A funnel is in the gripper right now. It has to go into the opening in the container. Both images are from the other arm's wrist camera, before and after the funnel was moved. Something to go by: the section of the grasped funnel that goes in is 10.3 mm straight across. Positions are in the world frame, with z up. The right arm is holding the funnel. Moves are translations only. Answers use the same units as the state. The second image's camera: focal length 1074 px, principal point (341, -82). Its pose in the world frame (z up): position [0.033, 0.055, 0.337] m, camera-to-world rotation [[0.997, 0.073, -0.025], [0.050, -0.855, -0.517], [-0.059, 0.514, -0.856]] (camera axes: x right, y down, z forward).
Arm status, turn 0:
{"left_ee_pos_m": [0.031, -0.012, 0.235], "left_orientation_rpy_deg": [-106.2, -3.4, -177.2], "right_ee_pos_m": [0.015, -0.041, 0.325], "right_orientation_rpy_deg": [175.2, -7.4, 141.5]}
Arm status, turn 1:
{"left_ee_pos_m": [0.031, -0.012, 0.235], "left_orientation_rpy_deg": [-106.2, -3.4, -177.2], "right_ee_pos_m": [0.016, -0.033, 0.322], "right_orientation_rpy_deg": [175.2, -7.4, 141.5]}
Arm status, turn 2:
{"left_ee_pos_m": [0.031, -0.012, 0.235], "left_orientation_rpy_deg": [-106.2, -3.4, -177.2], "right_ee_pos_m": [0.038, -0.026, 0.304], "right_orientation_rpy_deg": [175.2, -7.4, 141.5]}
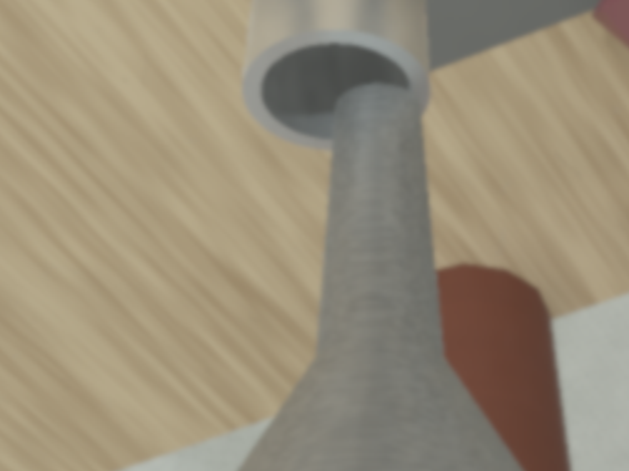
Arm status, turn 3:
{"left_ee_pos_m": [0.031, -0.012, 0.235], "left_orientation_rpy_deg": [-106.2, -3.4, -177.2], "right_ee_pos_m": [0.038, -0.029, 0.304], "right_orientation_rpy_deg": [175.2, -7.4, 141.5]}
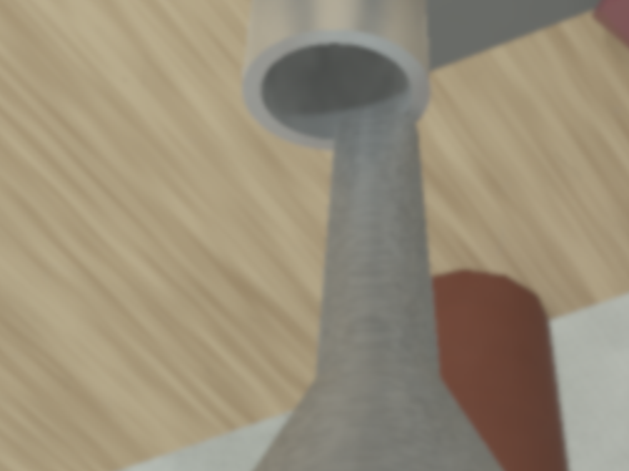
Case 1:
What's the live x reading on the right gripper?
0.038
